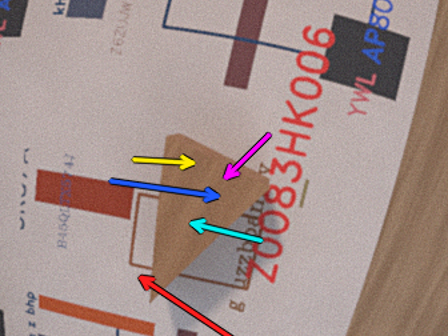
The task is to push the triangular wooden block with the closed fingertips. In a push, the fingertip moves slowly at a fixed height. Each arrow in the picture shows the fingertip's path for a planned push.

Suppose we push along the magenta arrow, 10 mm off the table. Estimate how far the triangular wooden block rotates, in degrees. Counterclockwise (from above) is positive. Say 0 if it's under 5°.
0
